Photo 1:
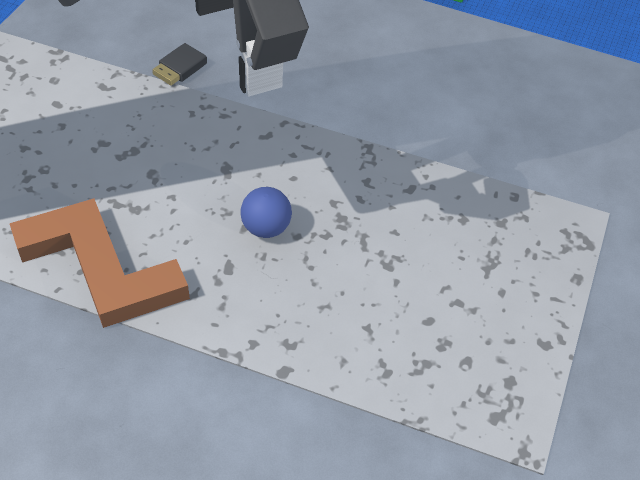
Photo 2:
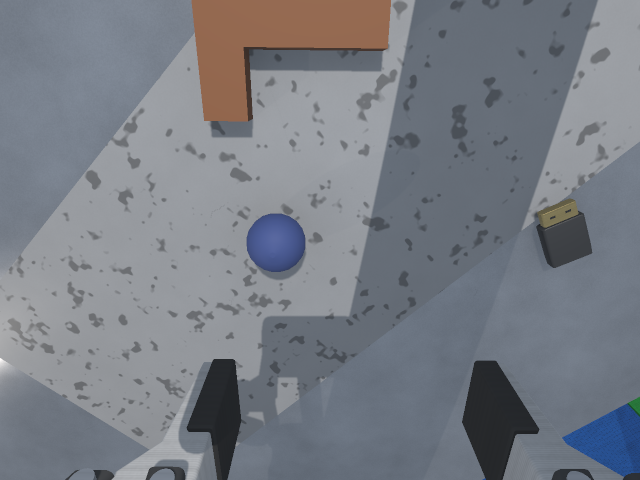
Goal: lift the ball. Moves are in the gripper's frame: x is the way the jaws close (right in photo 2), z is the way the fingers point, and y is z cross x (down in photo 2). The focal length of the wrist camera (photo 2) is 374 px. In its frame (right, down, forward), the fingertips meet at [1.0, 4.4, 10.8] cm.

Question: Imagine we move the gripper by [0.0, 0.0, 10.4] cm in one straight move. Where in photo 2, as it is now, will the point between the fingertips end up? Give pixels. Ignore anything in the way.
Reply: [337, 246]

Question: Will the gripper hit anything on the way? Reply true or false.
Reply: true

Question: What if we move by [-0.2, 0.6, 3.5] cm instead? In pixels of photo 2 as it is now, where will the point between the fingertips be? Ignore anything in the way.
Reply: [340, 333]

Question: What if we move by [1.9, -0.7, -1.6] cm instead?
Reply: [436, 418]
